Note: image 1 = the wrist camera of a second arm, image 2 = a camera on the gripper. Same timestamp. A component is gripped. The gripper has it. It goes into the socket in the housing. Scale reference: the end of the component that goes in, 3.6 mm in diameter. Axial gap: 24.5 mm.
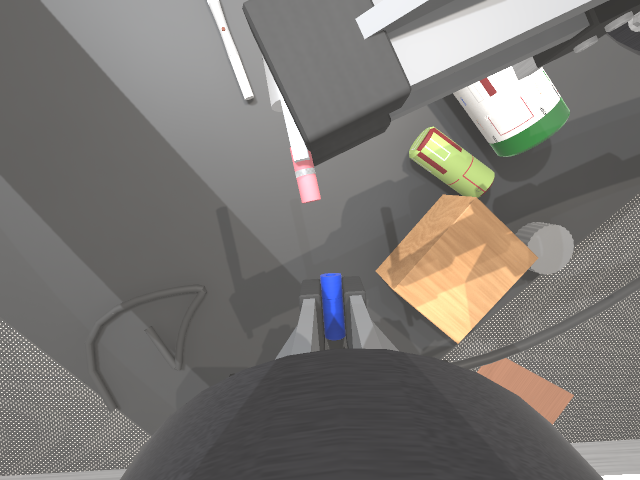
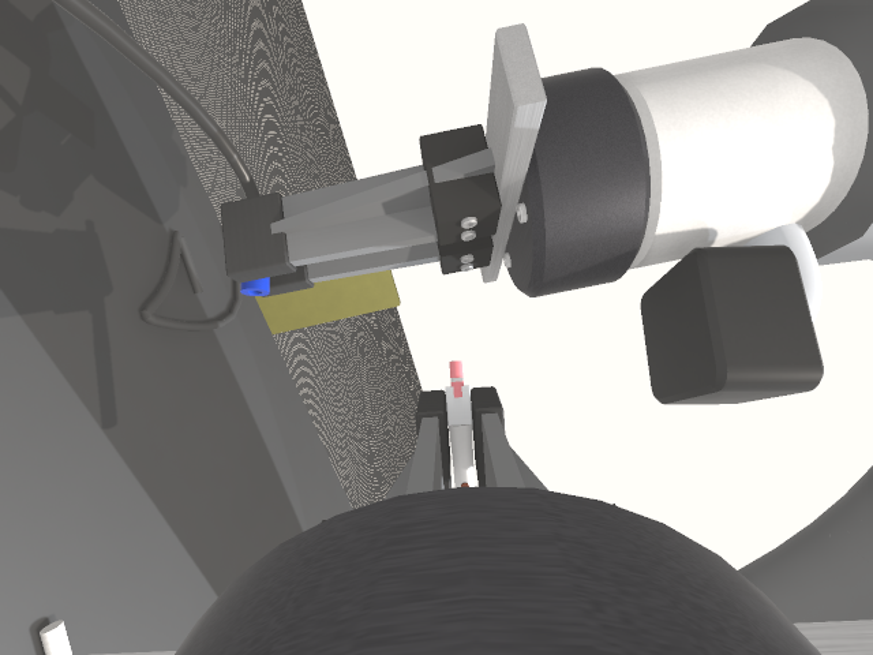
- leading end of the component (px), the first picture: (311, 201)
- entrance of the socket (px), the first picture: (330, 274)
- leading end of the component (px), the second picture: (455, 361)
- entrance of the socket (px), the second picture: (255, 292)
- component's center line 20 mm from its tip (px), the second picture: (460, 431)
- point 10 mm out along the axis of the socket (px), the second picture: (254, 325)
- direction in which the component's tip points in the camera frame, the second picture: [-0.07, -1.00, 0.07]
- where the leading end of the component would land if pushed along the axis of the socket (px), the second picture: (449, 279)
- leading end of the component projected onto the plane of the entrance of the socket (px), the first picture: (321, 330)
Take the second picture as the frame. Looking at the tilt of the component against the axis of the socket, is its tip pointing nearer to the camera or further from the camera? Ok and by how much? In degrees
nearer, 8 degrees
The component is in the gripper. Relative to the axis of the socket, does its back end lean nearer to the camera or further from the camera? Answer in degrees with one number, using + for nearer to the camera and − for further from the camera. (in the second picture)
-8
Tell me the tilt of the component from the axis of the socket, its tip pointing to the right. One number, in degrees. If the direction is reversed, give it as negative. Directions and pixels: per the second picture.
-2
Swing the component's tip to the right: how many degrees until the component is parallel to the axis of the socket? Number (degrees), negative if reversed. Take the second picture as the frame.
2
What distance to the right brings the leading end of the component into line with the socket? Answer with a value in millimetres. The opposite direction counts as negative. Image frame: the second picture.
-57.3
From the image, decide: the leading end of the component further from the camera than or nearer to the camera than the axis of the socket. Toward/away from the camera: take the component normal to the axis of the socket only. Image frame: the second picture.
nearer
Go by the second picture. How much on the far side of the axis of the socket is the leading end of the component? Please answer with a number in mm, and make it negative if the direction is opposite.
-11.4
